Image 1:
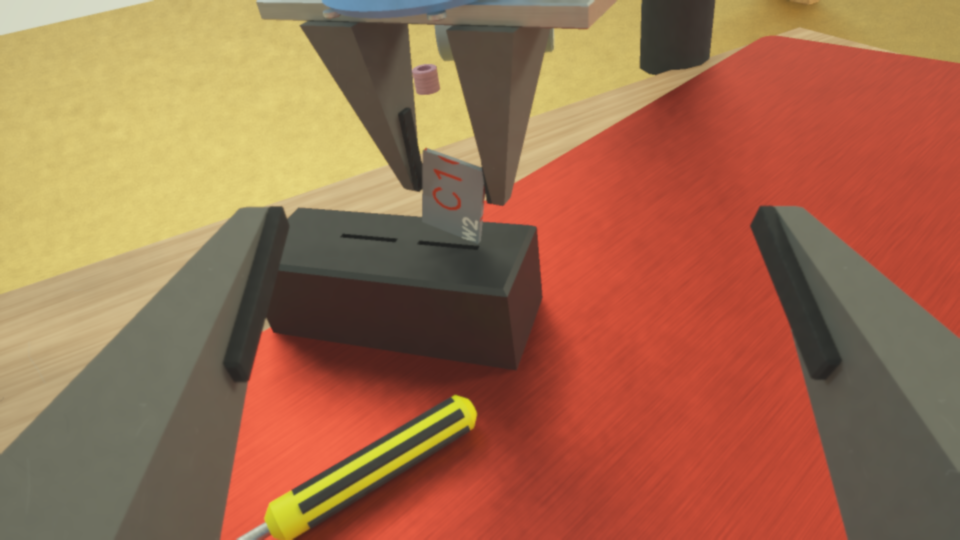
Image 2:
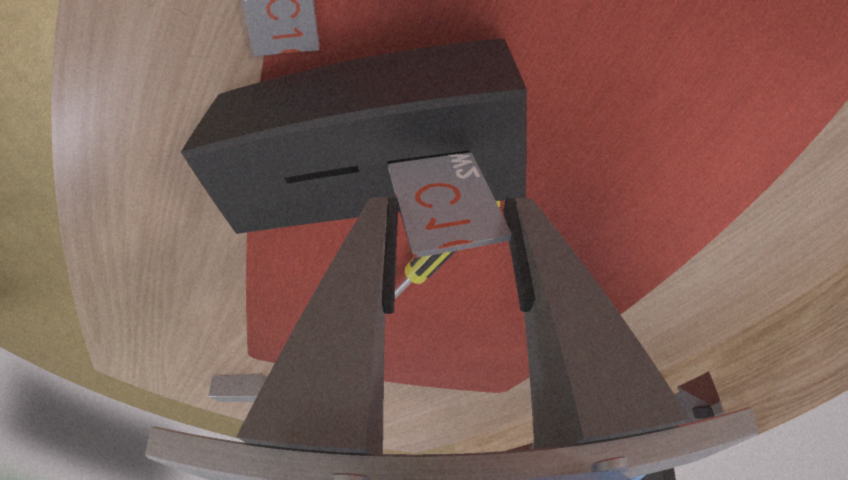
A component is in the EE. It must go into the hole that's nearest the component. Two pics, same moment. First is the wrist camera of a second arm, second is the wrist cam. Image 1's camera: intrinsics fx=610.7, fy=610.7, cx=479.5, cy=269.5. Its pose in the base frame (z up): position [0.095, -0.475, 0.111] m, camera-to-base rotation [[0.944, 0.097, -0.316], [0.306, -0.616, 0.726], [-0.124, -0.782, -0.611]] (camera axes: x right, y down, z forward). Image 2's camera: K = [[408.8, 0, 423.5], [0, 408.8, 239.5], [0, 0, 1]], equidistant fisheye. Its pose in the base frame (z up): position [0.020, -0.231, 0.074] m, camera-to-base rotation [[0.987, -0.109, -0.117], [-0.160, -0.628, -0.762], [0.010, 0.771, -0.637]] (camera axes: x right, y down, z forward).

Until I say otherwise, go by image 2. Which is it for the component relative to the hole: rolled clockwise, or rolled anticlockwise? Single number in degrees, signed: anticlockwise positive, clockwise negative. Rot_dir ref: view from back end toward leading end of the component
-10
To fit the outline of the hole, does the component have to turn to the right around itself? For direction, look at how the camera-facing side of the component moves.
no
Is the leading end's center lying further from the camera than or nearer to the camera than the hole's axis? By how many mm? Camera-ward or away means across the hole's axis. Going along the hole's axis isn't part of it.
3 mm nearer
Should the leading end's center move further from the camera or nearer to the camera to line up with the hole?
further
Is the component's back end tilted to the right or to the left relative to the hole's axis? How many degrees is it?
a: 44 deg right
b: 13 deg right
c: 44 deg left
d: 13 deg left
b
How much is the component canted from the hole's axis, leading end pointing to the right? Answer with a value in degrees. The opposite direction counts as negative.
-13
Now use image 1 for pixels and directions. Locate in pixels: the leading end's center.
x=451, y=231
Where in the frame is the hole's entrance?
x=447, y=245
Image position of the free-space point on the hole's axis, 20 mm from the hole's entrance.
x=439, y=199
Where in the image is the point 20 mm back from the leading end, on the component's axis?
x=453, y=188
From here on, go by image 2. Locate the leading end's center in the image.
x=430, y=160
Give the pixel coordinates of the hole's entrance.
x=428, y=159
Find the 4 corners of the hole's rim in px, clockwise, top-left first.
x=386, y=161, x=469, y=150, x=470, y=157, x=388, y=167
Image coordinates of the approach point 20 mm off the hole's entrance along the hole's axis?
x=429, y=207
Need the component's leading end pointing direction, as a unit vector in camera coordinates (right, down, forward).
[-0.23, -0.75, 0.62]
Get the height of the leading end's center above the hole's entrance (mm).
4
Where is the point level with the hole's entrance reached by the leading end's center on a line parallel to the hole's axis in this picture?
x=430, y=151
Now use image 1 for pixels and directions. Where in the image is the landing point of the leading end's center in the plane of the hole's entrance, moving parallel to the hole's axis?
x=452, y=240
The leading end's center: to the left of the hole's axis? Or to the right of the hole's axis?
right
